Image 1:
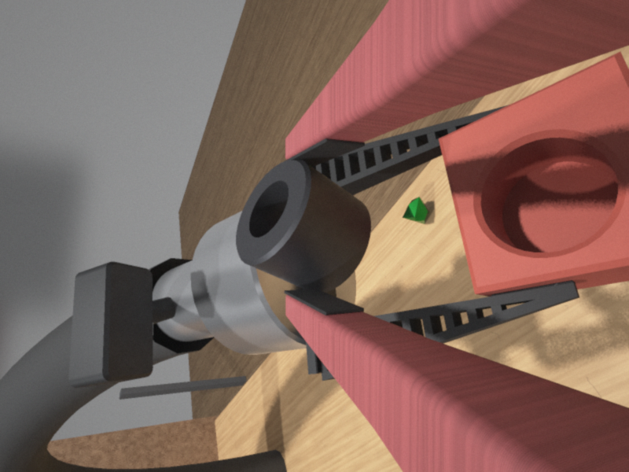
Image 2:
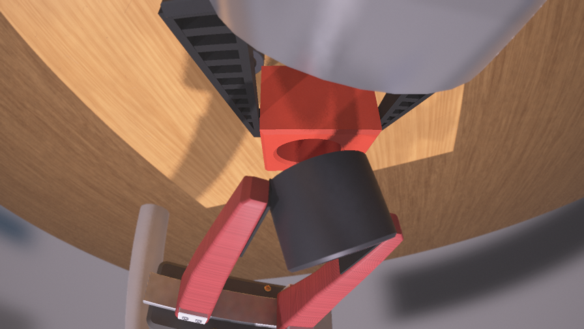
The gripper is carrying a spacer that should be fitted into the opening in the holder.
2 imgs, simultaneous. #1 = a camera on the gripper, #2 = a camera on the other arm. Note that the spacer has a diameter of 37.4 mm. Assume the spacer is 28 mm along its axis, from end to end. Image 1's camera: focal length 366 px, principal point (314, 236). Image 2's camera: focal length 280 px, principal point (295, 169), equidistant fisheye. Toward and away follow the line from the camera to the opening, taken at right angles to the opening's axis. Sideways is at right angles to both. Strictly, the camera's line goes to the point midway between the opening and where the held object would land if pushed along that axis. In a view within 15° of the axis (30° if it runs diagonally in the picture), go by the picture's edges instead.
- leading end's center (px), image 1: (330, 243)
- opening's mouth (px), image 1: (540, 192)
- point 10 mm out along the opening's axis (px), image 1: (532, 184)
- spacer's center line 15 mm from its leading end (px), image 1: (299, 226)
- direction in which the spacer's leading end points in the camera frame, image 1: [0.72, 0.40, 0.57]
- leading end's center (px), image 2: (316, 177)
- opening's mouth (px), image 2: (309, 154)
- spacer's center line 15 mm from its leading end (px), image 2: (331, 217)
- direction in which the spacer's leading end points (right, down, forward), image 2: [-0.29, -0.89, 0.35]
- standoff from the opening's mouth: 34.2 mm
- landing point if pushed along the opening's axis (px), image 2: (311, 94)
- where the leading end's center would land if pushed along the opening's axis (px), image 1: (382, 256)

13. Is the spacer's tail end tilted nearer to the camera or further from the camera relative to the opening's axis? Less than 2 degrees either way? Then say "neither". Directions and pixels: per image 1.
further

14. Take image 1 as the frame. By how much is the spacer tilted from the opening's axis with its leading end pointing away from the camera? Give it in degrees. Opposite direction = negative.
-12

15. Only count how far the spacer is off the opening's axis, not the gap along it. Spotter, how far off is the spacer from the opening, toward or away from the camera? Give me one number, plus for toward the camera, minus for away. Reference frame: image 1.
-43.0 mm

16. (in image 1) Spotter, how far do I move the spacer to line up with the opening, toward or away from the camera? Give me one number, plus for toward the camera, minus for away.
+43.0 mm
